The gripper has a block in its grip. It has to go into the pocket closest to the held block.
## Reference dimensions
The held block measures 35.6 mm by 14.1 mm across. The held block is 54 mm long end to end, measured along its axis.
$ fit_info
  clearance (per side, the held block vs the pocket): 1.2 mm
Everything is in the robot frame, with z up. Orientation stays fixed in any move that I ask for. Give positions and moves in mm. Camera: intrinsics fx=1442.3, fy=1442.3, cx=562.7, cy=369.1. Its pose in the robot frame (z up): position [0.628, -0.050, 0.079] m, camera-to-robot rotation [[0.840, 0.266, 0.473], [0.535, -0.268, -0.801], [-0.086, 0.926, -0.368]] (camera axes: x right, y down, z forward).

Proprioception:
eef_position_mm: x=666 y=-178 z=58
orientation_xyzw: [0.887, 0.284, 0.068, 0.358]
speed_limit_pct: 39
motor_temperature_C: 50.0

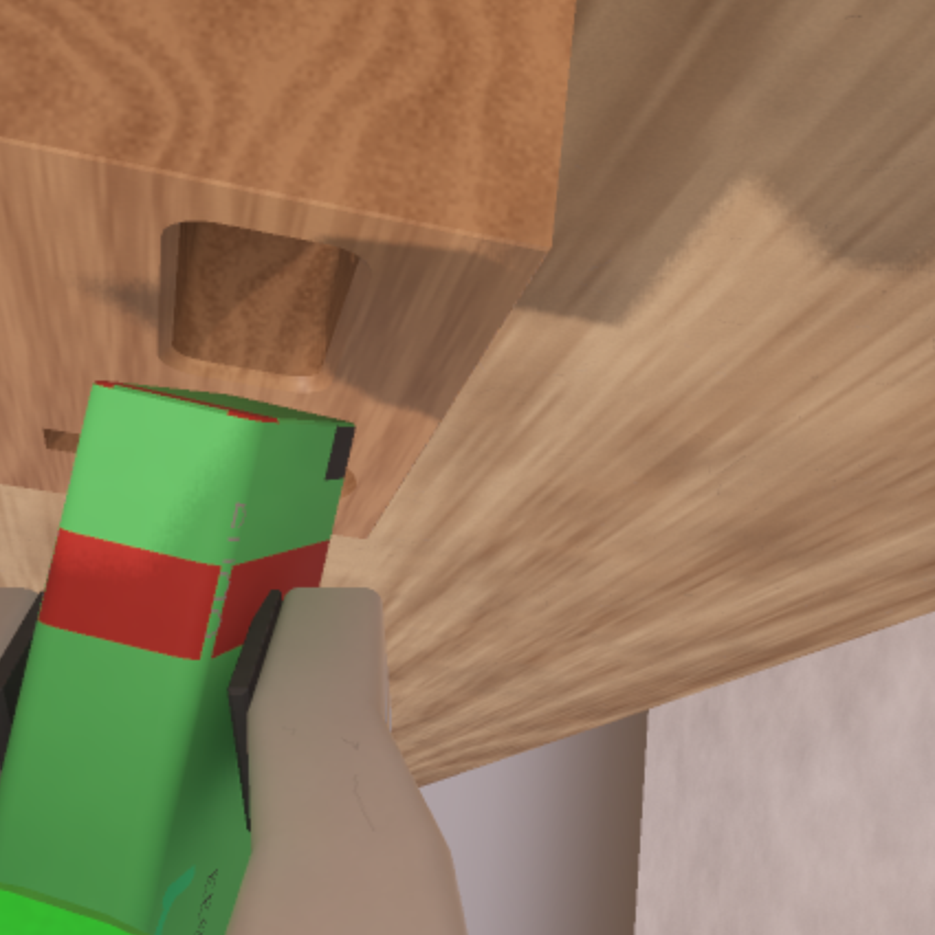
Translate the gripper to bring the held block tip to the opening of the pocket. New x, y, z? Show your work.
Now at x=666 y=-178 z=58
Move by x=4 y=-13 z=-14
x: 666 + 4 = 670
y: -178 - 13 = -191
z: 58 - 14 = 44
Answer: x=670 y=-191 z=44
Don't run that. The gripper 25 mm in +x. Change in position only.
x=25 y=0 z=0
